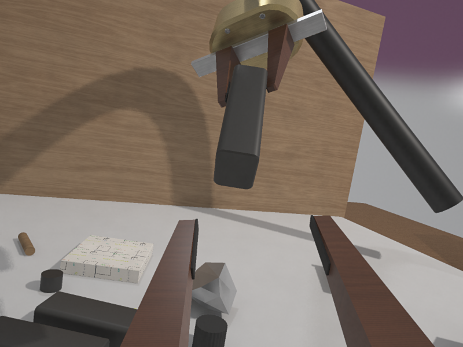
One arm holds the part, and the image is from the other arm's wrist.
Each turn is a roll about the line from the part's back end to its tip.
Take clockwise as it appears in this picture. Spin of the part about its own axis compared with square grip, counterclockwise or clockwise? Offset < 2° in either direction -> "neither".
clockwise
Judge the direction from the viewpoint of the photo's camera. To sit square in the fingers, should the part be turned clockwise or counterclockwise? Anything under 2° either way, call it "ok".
counterclockwise
